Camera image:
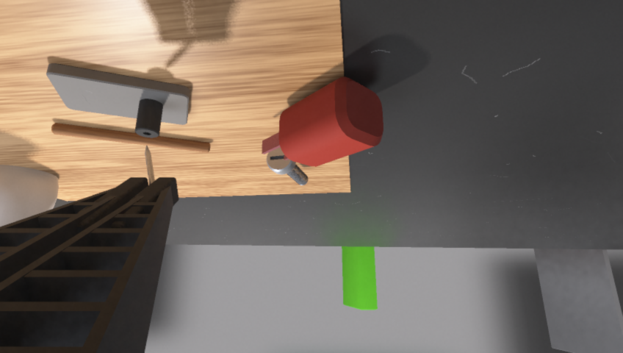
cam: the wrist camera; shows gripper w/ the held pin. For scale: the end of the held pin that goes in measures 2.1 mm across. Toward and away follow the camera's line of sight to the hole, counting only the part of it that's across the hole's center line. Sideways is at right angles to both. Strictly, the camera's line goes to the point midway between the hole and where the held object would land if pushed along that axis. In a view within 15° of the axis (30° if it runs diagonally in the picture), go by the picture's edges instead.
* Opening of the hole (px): (147, 133)
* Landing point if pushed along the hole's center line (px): (148, 134)
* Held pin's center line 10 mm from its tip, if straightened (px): (143, 170)
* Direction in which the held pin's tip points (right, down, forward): [-0.27, -0.92, 0.29]
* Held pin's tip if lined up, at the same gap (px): (145, 144)

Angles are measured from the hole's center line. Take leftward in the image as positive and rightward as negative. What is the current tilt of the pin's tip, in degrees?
13°

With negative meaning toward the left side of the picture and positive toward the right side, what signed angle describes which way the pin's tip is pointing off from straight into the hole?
-13°
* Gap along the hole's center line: 4.5 mm

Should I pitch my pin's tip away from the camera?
No.

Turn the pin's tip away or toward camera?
toward
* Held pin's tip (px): (146, 145)
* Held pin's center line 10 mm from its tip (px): (150, 169)
